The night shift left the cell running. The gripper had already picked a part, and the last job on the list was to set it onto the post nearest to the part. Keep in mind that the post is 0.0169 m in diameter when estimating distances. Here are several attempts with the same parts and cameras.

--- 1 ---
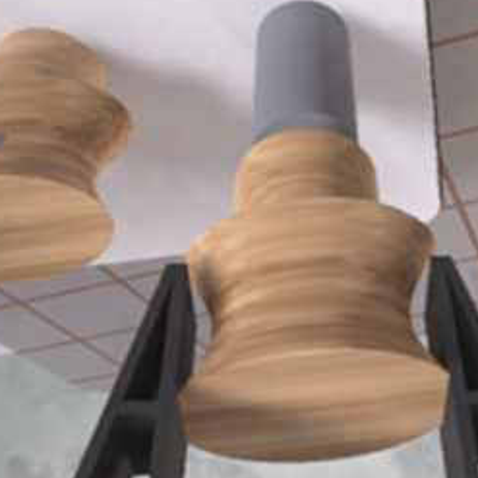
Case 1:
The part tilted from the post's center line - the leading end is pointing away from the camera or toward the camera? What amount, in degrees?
0°
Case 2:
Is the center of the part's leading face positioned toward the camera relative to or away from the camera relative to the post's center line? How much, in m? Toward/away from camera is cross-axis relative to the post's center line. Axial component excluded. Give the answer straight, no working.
0.000 m
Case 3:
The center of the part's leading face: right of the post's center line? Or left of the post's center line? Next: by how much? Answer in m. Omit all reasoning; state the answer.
0.000 m
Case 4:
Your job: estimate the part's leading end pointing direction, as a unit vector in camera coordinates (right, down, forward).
[-0.03, -0.69, 0.72]

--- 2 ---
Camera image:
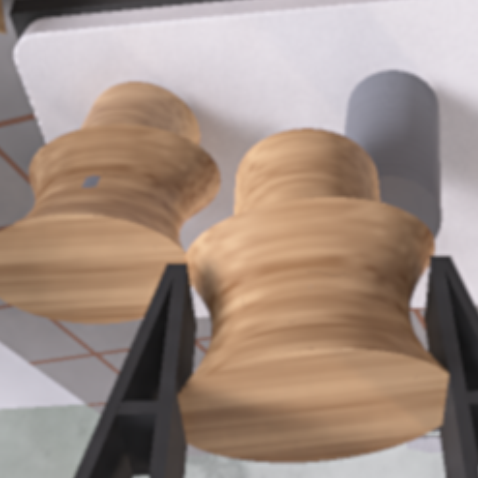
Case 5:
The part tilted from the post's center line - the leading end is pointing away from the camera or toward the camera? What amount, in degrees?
5° toward
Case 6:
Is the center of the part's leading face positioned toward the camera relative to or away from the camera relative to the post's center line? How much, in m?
0.007 m toward
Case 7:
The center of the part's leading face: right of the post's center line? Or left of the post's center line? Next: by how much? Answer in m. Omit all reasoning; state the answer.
0.013 m left
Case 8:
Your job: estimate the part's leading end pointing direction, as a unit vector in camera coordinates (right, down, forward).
[-0.03, -0.69, 0.72]

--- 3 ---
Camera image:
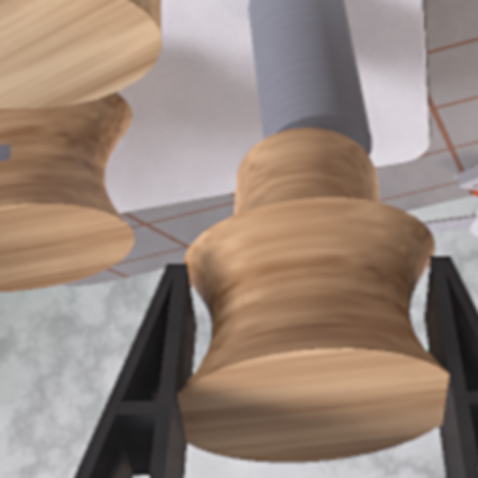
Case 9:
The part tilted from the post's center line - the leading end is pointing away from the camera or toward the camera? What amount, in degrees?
12° away
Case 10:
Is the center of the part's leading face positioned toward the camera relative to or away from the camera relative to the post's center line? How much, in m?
0.001 m toward
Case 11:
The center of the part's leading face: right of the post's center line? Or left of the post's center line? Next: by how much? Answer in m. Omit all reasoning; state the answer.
0.003 m left
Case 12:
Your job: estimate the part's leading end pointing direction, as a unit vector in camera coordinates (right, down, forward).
[-0.03, -0.69, 0.72]

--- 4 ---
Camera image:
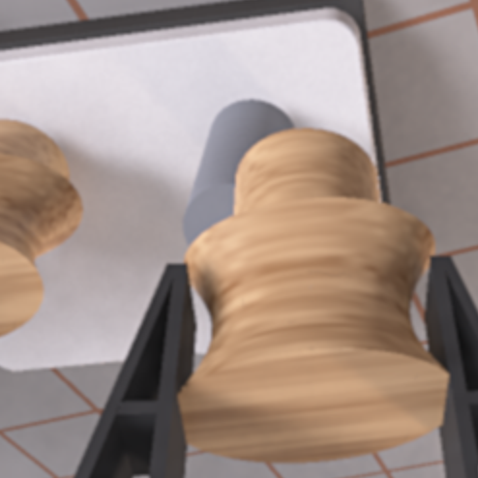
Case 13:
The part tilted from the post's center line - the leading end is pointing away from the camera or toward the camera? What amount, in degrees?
12° toward
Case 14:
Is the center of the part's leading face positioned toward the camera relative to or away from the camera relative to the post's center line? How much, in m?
0.013 m toward
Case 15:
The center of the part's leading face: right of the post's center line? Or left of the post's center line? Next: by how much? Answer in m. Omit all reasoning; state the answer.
0.010 m right
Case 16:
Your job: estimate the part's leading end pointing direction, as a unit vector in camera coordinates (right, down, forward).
[-0.03, -0.69, 0.72]

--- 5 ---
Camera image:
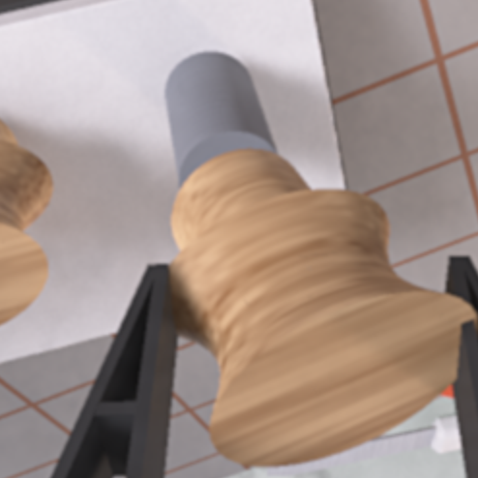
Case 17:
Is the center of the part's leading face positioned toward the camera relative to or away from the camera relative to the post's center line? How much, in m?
0.000 m
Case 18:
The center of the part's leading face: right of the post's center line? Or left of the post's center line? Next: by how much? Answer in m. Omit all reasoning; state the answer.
0.000 m
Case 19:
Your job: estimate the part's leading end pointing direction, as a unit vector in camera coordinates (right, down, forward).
[-0.39, -0.50, 0.77]

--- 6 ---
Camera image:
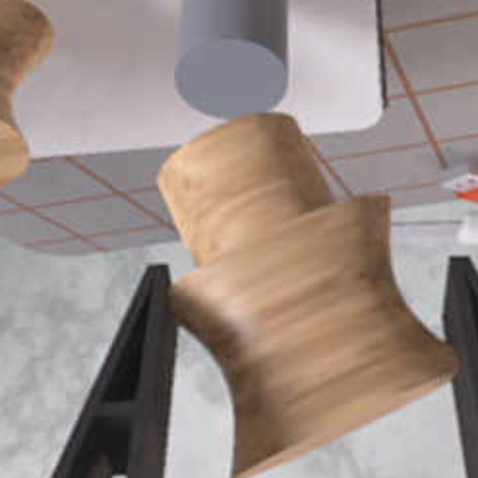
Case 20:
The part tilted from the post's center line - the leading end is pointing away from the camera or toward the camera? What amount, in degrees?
15° toward
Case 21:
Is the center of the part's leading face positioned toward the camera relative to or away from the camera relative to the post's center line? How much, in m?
0.000 m
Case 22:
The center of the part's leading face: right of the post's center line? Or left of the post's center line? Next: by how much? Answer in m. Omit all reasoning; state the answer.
0.000 m
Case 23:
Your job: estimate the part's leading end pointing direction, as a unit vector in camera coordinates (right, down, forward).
[-0.42, -0.87, 0.27]

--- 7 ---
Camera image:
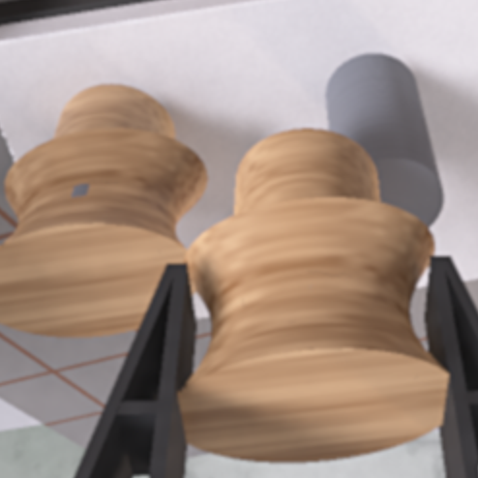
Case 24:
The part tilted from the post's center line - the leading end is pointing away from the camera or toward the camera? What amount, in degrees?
5° toward
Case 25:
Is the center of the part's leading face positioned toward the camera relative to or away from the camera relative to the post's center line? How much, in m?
0.007 m toward
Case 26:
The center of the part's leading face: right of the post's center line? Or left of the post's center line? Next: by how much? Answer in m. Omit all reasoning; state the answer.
0.012 m left
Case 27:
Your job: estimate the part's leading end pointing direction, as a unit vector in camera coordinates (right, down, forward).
[-0.03, -0.69, 0.72]

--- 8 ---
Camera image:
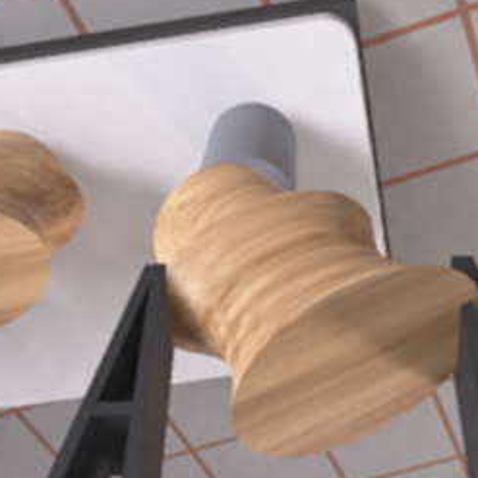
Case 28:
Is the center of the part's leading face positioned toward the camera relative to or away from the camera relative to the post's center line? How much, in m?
0.001 m away
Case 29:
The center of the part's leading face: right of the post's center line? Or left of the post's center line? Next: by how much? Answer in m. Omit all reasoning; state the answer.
0.003 m left
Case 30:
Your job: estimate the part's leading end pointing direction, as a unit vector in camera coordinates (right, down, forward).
[-0.50, -0.38, 0.78]
